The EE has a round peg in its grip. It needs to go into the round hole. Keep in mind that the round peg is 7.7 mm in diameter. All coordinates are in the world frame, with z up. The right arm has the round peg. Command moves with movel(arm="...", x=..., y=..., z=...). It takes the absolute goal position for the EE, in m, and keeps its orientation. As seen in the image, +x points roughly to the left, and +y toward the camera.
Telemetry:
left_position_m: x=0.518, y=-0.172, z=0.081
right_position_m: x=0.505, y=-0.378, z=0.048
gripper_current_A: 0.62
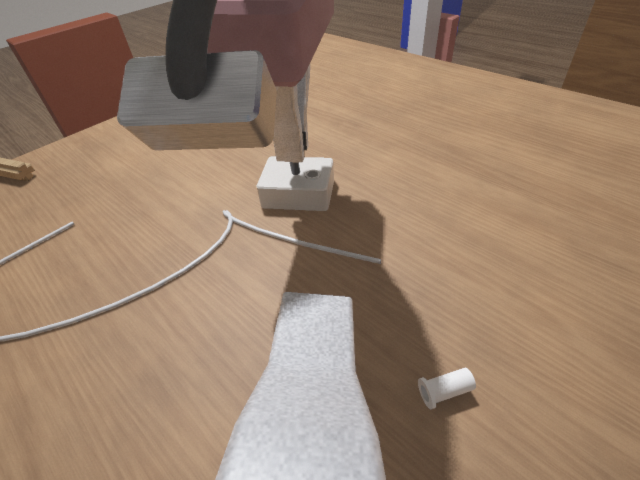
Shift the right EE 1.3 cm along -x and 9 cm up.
movel(arm="right", x=0.492, y=-0.378, z=0.138)
